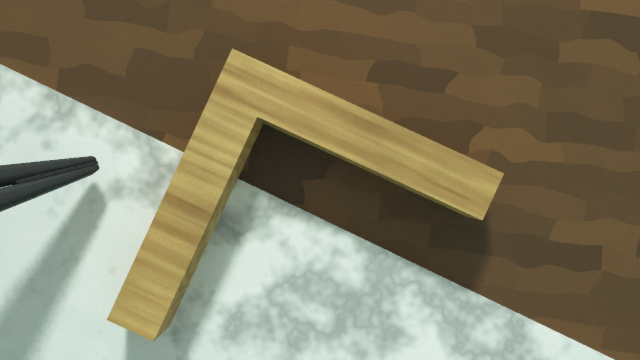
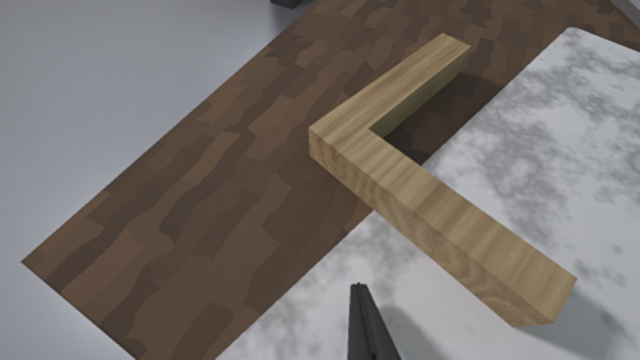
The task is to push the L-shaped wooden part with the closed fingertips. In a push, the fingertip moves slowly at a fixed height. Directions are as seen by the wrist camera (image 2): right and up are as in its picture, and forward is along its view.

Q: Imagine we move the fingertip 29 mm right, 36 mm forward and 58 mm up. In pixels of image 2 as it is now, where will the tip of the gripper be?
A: (394, 179)

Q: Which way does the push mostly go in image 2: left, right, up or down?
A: up

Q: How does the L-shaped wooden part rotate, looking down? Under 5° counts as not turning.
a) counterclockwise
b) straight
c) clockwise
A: b
